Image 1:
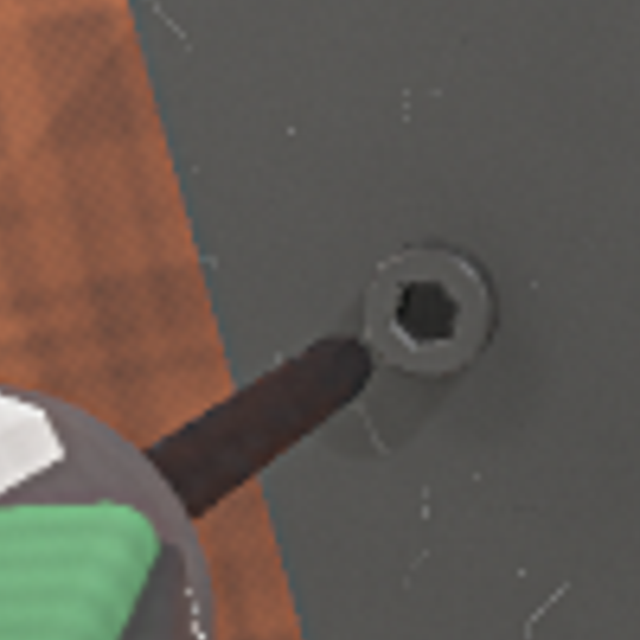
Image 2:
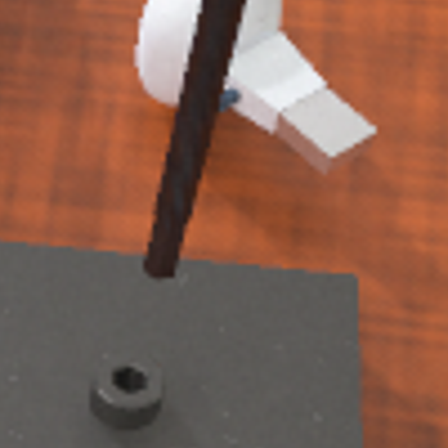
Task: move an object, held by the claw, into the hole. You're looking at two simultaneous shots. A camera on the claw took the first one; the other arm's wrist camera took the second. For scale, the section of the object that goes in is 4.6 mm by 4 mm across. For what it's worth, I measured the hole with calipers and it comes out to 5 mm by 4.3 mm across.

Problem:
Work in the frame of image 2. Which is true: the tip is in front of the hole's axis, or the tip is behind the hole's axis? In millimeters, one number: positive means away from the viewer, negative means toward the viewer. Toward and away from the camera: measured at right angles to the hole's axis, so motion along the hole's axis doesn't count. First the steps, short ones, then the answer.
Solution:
Tip at (159, 268), hole at (130, 378)
Gap along the axis ≈ 25.5 mm
Pushed straight in, it lands at (129, 387)
Its miss has a component of 9.7 px toward the viewer
Scale that way ≈ 5.76 px/mm
Offset = 9.7 / 5.76 = 1.7 mm
Answer: -1.7
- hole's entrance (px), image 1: (424, 314)
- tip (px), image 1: (343, 364)
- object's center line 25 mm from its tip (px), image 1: (264, 419)
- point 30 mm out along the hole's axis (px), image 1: (355, 369)
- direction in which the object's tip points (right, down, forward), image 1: [0.05, -0.24, 0.97]
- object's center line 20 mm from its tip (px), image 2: (186, 156)
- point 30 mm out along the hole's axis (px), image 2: (166, 233)
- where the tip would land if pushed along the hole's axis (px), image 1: (403, 319)

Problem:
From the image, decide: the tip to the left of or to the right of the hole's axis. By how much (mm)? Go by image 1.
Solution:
left, 1.7 mm

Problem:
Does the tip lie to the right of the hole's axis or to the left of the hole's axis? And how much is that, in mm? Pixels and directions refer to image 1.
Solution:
left, 1.7 mm
